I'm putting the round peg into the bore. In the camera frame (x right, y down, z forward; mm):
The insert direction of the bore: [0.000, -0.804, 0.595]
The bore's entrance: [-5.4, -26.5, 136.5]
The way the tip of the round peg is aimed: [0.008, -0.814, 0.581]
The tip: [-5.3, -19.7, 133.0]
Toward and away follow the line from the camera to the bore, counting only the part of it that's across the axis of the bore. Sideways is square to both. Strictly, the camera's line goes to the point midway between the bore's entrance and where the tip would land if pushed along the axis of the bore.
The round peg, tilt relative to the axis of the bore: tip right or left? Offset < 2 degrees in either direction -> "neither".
neither
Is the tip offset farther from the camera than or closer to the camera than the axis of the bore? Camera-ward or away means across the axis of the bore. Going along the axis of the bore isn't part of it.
Farther
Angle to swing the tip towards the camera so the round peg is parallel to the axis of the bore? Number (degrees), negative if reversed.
-1
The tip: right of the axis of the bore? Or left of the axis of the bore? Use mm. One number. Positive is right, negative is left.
0.1
